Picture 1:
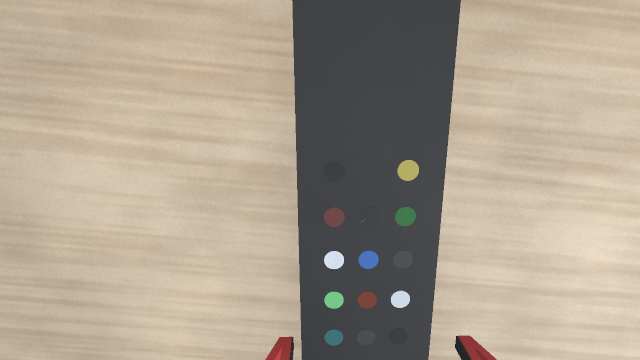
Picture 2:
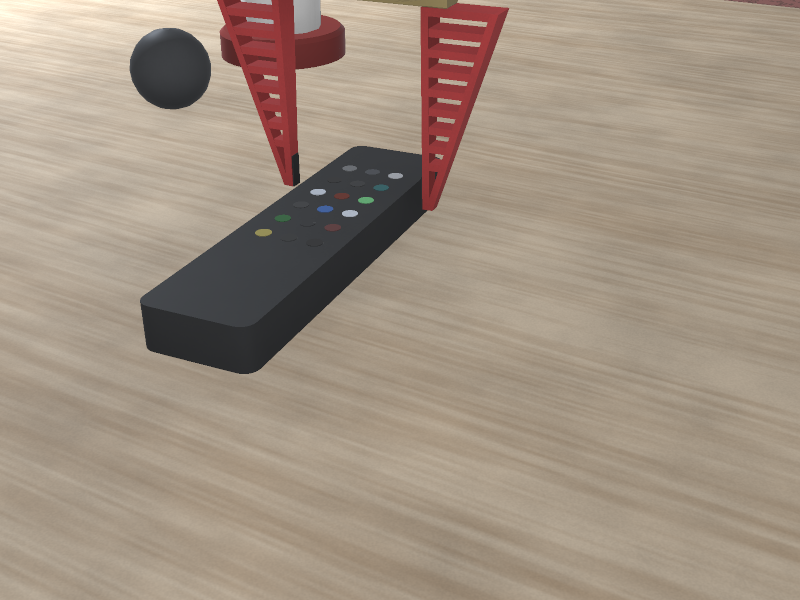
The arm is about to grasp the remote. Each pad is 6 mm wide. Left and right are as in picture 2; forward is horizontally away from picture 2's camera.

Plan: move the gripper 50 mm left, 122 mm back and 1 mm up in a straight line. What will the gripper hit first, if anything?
Nothing
